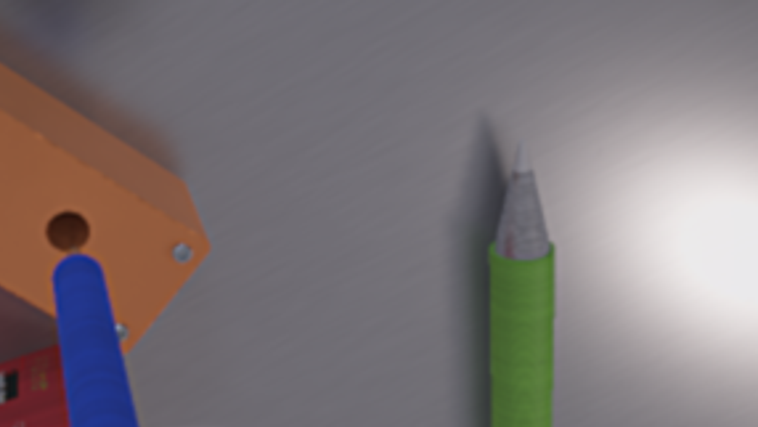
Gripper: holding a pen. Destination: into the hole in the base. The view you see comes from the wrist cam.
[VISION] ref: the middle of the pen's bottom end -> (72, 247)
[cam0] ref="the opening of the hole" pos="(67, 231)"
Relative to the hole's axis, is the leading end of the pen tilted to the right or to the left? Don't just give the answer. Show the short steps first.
Leading end at (72, 247)
50 mm back along its center line: (96, 380)
If it were straight, that would be at (86, 380)
The difference has a component of 9.8 px to the right
At about 6.47 px/mm, that's 9.8 / 6.47 = 1.5 mm
Its rear end leans asin(1.5 / 50) = 2° that way, so its leading end points to the left
So: Left
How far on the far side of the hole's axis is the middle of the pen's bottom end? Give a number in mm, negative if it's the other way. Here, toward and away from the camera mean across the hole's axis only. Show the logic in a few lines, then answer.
Leading end at (72, 247), hole at (67, 231)
Gap along the axis ≈ 29.1 mm
Pushed straight in, it lands at (67, 193)
Its miss has a component of 37.8 px nearer to the camera
Scale that way ≈ 4.1 px/mm
Offset = 37.8 / 4.1 = 9.2 mm
So: -9.2
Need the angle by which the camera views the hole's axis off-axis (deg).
24 deg
